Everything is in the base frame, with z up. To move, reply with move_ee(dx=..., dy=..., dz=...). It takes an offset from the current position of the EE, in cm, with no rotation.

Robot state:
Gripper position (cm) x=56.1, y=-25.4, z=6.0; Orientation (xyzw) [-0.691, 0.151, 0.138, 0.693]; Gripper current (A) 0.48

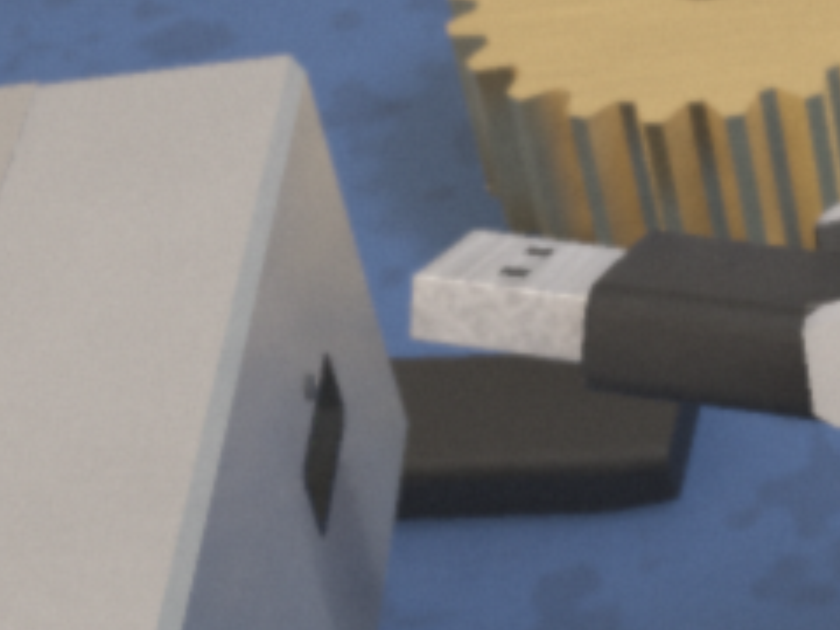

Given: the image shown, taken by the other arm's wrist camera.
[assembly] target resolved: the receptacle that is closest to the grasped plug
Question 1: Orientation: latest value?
[-0.691, 0.151, 0.138, 0.693]
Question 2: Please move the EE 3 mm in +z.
move_ee(dx=0.0, dy=0.0, dz=0.3)
